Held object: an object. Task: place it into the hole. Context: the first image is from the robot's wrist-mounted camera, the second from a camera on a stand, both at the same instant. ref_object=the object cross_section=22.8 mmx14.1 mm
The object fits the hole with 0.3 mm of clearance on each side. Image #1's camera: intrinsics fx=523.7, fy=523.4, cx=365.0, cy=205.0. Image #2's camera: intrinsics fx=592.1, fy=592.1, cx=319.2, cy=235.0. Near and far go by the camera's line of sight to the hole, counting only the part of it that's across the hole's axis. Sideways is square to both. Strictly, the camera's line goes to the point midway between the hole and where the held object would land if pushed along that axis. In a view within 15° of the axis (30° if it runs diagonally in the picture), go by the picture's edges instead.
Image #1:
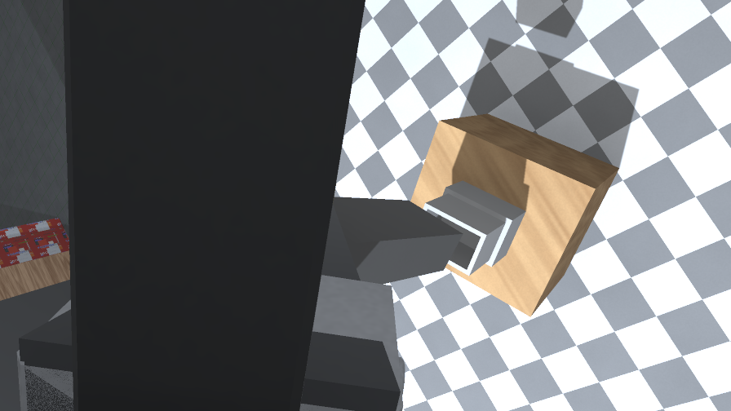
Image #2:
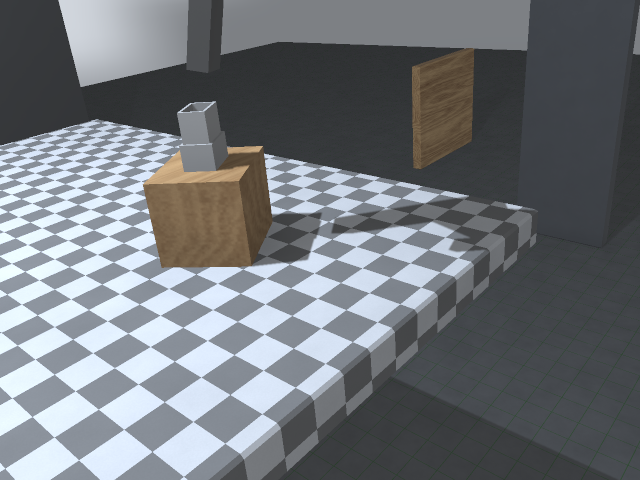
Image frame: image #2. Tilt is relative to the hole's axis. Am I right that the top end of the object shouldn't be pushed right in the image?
Yes
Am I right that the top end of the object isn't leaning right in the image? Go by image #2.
No
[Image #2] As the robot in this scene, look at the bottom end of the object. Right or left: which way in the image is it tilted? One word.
left
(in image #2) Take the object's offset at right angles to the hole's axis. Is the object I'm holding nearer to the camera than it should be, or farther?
It's nearer than it should be.
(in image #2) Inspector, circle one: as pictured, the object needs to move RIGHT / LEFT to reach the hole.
Left
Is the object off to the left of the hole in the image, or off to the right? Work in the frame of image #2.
It's off to the right.
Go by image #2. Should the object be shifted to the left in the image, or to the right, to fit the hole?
It should be shifted to the left.
